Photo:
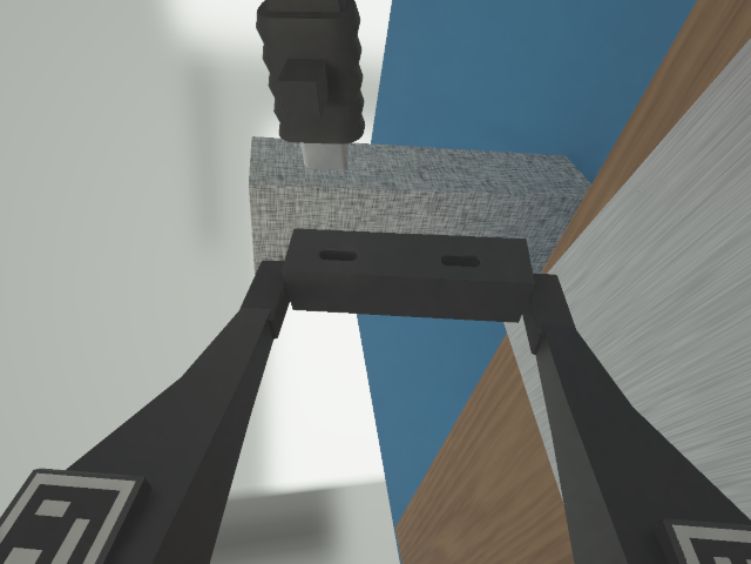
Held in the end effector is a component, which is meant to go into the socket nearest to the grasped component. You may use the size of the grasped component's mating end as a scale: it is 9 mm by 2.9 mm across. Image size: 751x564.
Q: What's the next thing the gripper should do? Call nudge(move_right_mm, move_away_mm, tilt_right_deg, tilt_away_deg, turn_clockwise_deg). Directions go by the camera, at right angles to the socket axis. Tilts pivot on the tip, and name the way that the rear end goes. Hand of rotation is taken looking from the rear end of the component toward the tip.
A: nudge(0.0, 0.0, 0, 0, 0)
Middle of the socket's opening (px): [338, 254]
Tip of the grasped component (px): [327, 165]
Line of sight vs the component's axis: 55.3°
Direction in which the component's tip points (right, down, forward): [0.01, 0.63, 0.77]
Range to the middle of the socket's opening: 10.7 cm
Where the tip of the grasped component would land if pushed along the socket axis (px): [338, 254]
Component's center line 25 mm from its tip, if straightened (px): [309, 27]
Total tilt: 0.0°
